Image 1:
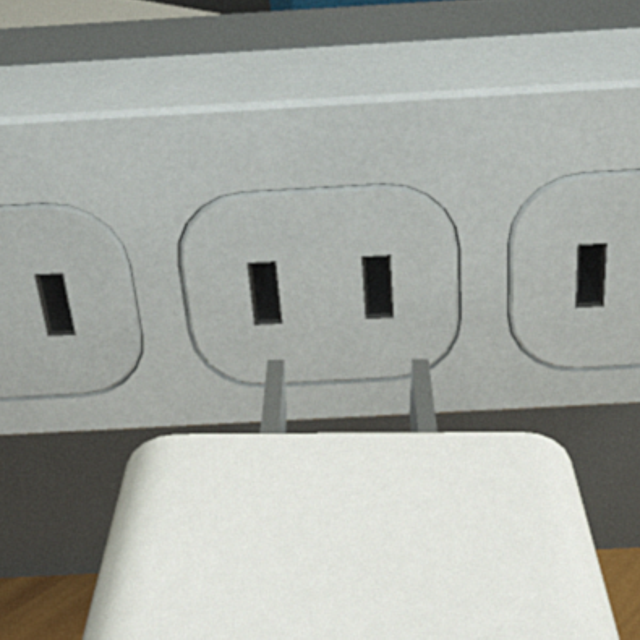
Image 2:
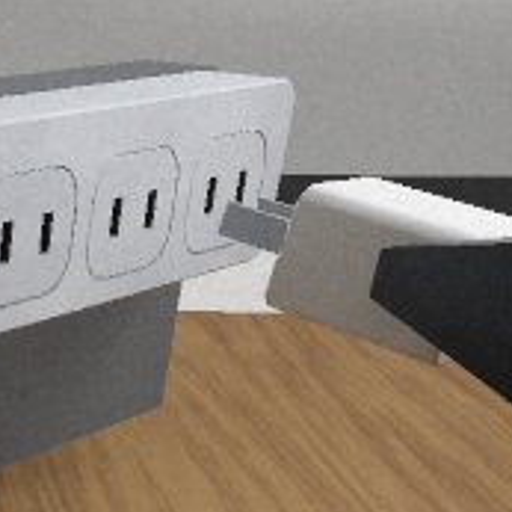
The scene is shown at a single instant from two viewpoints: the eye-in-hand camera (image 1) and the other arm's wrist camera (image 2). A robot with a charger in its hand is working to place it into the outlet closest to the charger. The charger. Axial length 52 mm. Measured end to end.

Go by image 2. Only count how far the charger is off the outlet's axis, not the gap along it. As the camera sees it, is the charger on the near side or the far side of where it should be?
the far side
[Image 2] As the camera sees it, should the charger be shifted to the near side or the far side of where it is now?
the near side
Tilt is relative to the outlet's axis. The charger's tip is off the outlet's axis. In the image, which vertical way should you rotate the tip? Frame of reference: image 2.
Down
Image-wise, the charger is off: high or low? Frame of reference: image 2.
High
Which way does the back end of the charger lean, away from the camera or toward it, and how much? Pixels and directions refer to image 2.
Away from the camera, 2 degrees.
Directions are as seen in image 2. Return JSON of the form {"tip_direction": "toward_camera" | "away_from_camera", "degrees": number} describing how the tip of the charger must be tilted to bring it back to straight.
{"tip_direction": "away_from_camera", "degrees": 2}
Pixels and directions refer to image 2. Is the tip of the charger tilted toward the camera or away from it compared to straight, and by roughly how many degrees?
Toward the camera, 2°
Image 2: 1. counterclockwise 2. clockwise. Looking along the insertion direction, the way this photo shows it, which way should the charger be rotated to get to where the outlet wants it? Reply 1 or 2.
1
